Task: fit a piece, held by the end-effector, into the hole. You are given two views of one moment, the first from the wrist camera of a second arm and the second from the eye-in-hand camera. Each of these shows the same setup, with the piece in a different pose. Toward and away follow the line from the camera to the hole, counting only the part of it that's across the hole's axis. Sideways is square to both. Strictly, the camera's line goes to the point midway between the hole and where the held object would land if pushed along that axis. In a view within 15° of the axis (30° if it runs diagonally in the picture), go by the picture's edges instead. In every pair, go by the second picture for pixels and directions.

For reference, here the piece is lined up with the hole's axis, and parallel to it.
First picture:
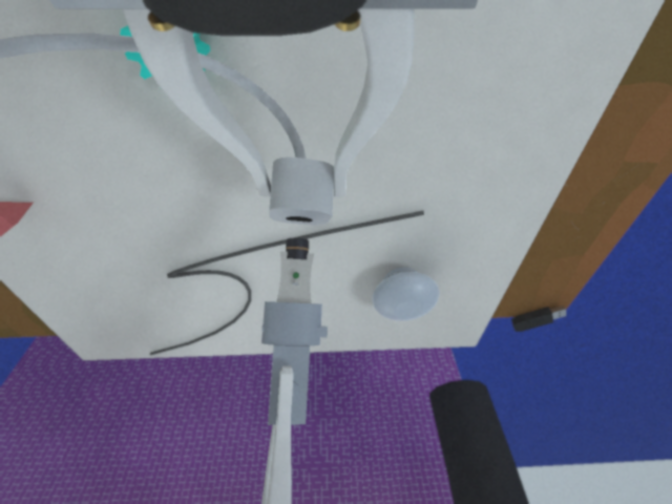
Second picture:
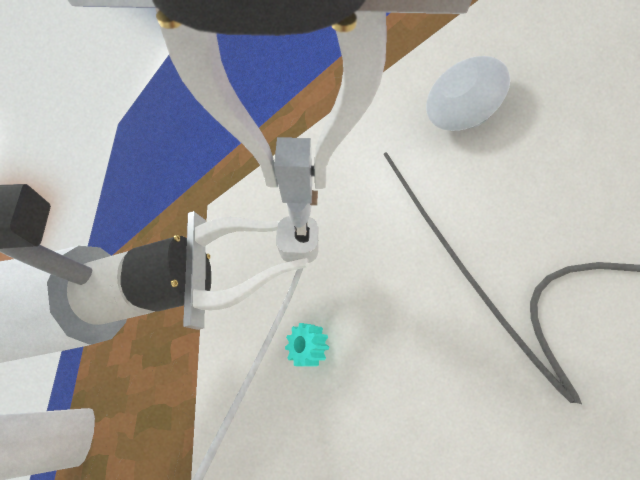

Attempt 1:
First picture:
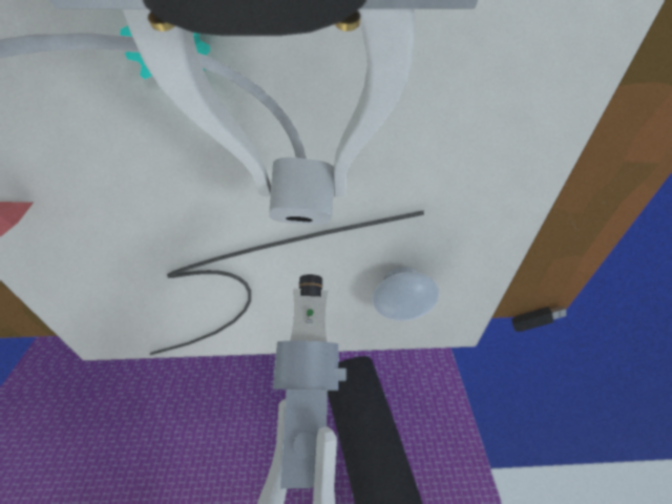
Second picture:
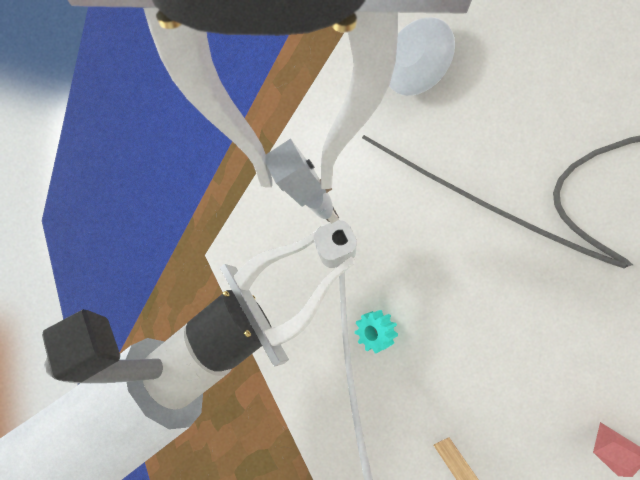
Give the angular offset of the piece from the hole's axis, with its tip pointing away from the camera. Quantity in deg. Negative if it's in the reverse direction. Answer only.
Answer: +6
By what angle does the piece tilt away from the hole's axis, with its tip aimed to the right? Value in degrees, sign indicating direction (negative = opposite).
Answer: +14
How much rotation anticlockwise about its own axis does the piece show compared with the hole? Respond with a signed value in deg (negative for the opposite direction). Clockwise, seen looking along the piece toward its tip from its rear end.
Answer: +2
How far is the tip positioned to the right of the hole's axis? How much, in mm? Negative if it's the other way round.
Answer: -4
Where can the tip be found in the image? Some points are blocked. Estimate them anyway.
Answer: x=332, y=214
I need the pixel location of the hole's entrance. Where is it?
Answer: x=340, y=237

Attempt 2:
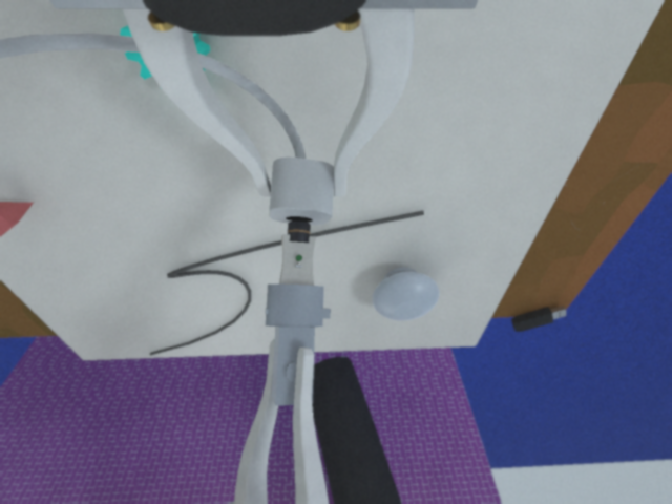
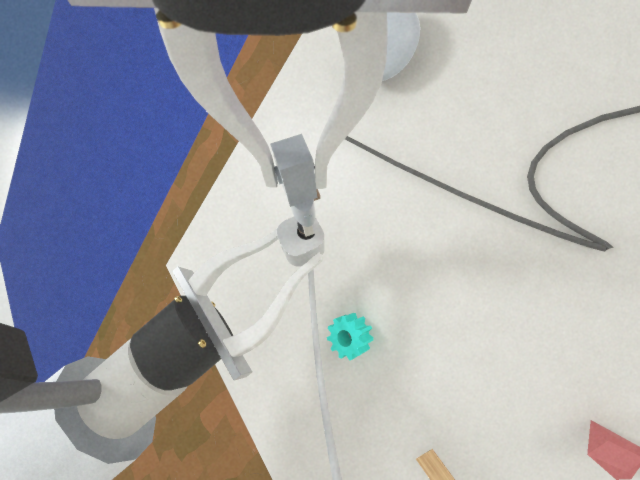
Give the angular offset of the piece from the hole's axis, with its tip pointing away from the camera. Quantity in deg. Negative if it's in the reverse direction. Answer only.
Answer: -1
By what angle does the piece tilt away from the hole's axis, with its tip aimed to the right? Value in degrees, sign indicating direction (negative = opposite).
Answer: +1
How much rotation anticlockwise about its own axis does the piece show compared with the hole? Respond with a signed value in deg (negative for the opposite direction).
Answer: -6
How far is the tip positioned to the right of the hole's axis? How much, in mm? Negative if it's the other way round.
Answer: +1
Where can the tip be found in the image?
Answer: x=306, y=229
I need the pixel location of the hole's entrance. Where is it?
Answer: x=306, y=231

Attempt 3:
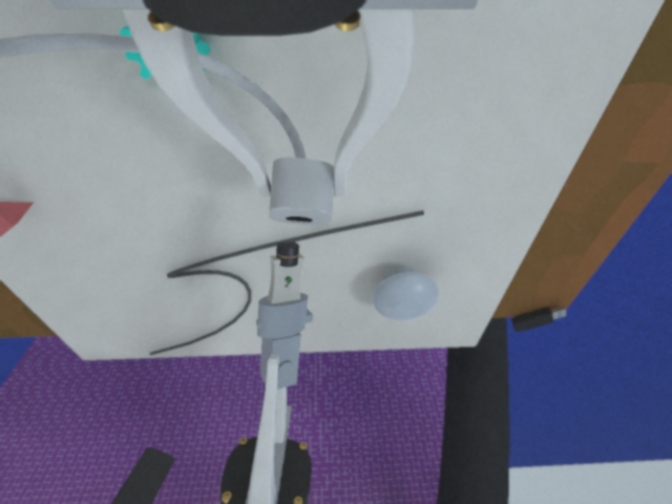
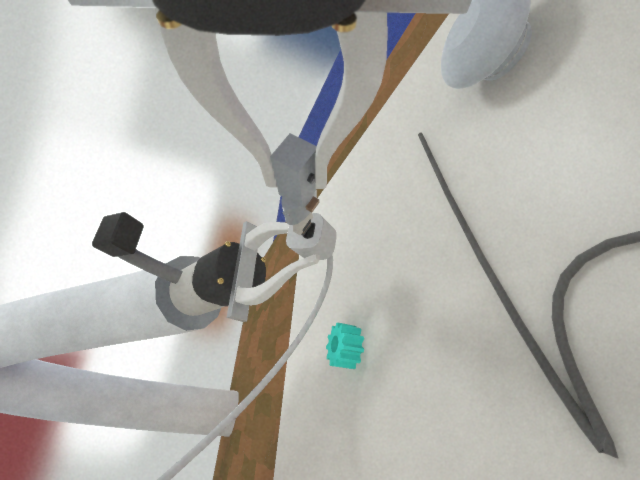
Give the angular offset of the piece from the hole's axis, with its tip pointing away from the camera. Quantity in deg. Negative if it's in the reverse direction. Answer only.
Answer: +22
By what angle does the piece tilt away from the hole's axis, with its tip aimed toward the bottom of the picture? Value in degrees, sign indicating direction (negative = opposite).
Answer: +17
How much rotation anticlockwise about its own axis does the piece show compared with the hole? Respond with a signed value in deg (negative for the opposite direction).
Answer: -23
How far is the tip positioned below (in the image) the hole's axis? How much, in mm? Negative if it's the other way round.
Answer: +1
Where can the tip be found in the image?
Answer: x=303, y=228
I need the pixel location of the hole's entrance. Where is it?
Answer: x=309, y=230

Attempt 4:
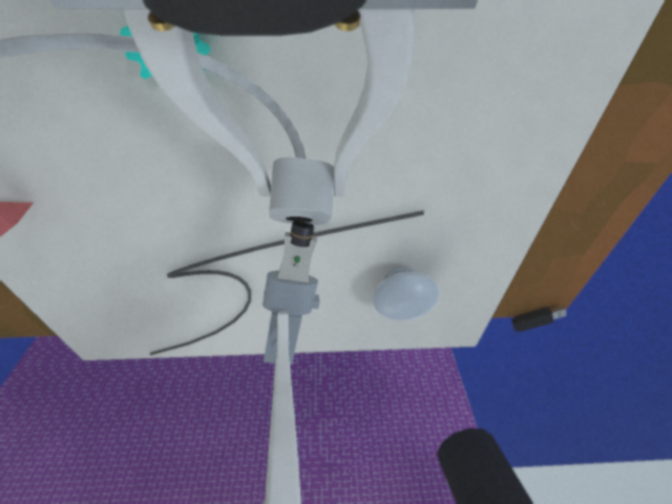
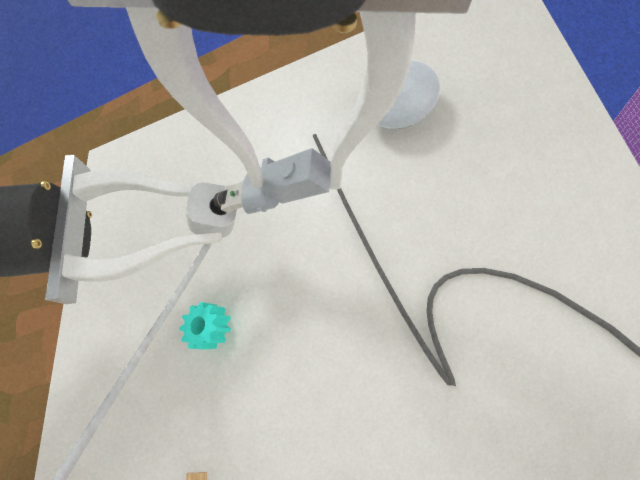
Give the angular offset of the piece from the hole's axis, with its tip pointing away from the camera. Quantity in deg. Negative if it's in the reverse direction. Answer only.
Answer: +7
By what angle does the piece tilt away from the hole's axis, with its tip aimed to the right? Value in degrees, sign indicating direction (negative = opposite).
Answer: -32
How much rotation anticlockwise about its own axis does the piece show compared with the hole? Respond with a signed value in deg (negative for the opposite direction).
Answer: 0
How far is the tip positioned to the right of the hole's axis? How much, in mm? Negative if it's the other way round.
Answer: 0
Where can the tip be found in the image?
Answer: x=221, y=201
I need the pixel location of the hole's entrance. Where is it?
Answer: x=220, y=205
